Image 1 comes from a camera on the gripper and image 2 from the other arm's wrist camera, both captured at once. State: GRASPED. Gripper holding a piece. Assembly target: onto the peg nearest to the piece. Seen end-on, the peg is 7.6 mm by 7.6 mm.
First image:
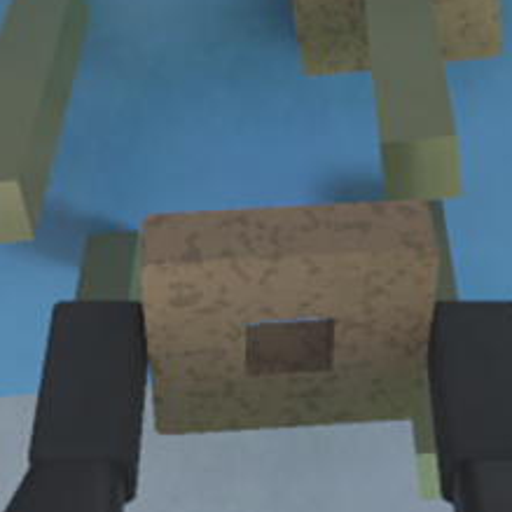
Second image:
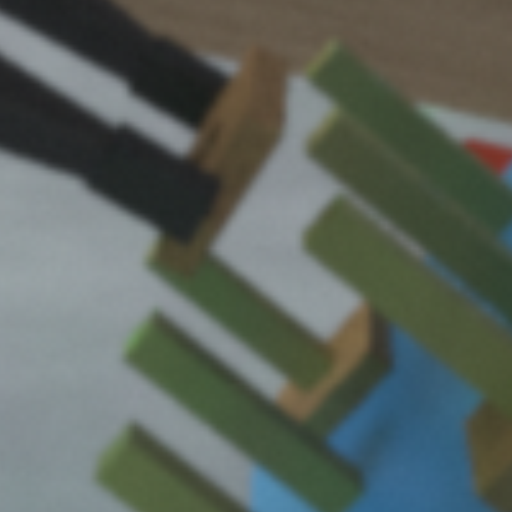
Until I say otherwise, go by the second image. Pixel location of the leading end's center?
(241, 169)
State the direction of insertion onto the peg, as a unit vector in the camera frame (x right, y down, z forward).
[0.76, 0.62, 0.18]
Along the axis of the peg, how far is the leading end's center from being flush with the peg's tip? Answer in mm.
10 mm
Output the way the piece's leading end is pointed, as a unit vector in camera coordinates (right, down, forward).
[0.86, 0.47, 0.19]
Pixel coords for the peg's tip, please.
(321, 219)
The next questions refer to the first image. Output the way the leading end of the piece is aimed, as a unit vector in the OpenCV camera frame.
[-0.08, -0.60, 0.79]
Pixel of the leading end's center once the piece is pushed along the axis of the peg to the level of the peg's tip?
(284, 225)
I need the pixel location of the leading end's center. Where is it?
(284, 295)
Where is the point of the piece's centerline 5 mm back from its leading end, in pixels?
(289, 340)
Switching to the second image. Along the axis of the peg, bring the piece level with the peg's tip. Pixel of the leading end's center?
(296, 214)
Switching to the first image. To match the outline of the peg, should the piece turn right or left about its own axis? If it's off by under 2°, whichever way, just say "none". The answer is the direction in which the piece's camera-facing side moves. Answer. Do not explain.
Left
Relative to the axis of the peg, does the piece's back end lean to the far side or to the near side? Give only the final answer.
Far side
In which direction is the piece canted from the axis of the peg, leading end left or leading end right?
Left
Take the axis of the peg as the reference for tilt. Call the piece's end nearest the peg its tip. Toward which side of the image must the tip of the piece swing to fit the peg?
Right
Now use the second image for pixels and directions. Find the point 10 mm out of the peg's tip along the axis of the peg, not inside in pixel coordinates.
(262, 172)
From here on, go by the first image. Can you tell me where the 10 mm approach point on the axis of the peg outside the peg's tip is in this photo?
(431, 238)
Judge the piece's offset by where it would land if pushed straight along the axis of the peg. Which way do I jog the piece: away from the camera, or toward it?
toward
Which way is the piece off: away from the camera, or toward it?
away
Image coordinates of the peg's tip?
(421, 170)
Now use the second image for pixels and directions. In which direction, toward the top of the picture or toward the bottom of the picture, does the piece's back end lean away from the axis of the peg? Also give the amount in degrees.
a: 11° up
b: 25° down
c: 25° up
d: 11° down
d
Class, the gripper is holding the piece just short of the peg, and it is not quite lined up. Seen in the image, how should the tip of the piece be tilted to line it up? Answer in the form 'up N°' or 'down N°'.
down 11°
